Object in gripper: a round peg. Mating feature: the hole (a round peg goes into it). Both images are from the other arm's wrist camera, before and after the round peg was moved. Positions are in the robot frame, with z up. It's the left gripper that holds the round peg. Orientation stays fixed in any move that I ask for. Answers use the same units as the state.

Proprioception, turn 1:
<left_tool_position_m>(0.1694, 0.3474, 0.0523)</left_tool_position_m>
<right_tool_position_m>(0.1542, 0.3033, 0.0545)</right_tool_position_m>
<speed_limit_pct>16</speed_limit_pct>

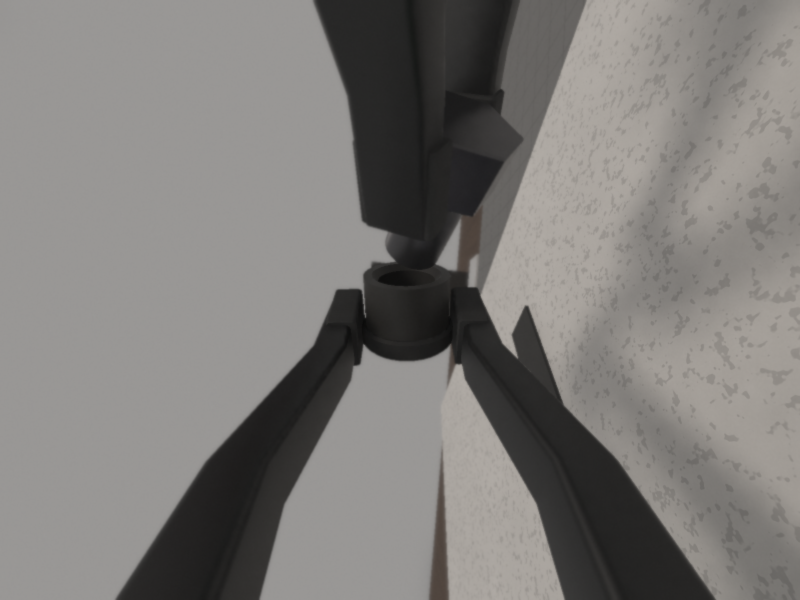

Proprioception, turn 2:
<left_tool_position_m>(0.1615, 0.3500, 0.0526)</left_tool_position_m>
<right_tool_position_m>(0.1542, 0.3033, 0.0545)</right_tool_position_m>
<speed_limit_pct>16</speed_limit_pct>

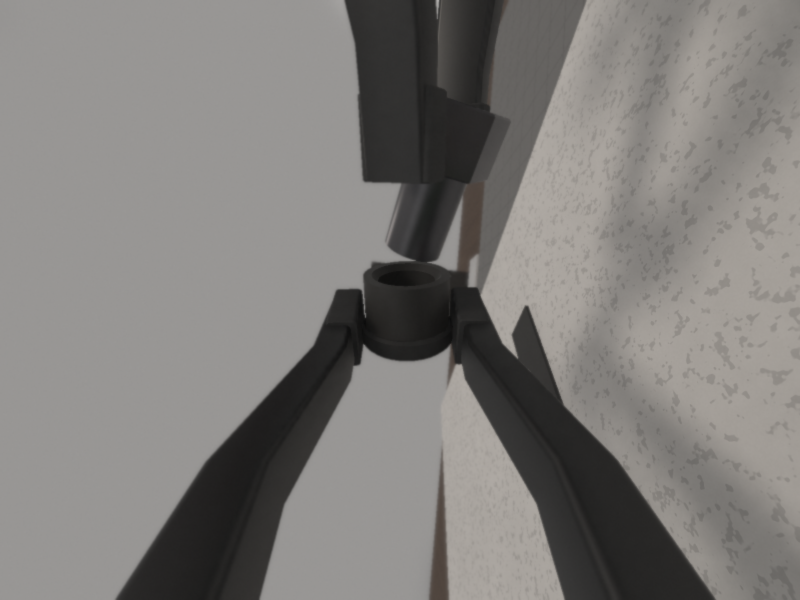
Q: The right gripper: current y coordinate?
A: 0.3033 m
